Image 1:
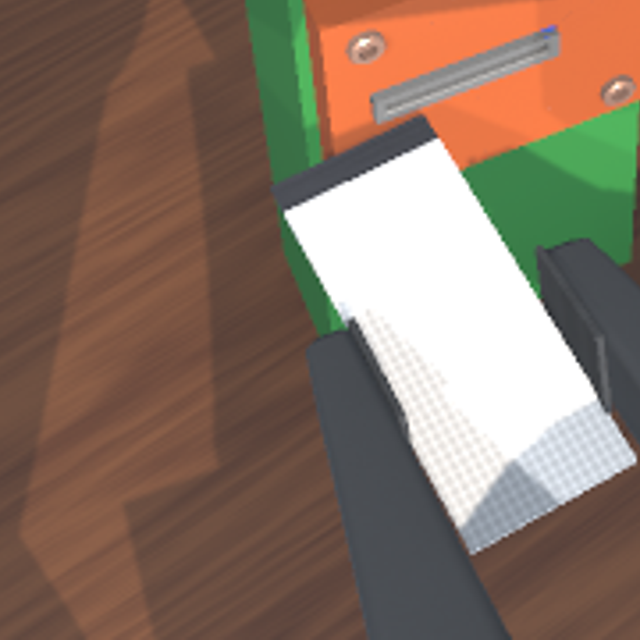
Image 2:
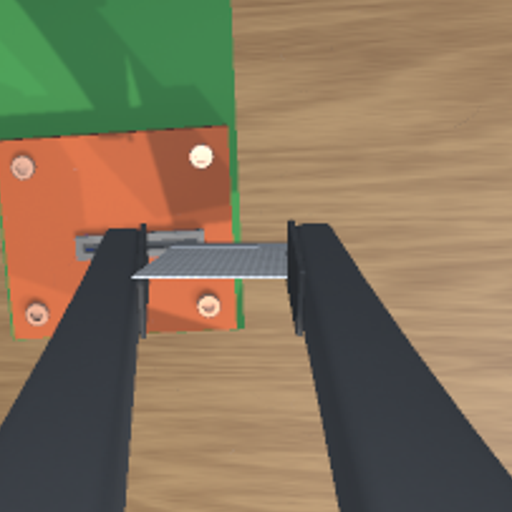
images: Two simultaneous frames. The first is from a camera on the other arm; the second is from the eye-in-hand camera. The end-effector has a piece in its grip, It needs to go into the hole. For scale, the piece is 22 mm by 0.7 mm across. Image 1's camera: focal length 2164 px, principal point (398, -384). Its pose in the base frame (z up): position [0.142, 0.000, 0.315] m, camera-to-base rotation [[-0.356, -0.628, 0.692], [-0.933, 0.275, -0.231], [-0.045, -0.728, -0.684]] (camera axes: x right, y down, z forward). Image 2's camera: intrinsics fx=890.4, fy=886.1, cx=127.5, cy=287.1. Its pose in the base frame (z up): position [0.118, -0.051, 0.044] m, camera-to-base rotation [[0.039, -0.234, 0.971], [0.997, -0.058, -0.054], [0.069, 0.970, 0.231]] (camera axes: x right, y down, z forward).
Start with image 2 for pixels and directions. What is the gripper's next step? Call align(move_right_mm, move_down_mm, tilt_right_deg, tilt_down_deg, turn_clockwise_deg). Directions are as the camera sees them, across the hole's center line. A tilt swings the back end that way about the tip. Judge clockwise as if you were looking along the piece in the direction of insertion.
align(-18.4, 1.2, 6, 5, -2)
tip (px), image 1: (347, 150)
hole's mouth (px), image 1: (468, 78)
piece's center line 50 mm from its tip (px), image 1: (553, 503)
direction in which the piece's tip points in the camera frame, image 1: [-0.48, -0.65, 0.58]
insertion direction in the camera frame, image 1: [-0.38, -0.62, 0.68]
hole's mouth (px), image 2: (139, 245)
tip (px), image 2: (231, 244)
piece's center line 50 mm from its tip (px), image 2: (208, 277)
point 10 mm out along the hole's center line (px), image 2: (137, 255)
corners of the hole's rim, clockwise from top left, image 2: (83, 244), (196, 238), (196, 246), (84, 252)
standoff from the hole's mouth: 4 mm
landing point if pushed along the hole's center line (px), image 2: (231, 240)
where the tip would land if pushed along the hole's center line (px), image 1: (337, 128)
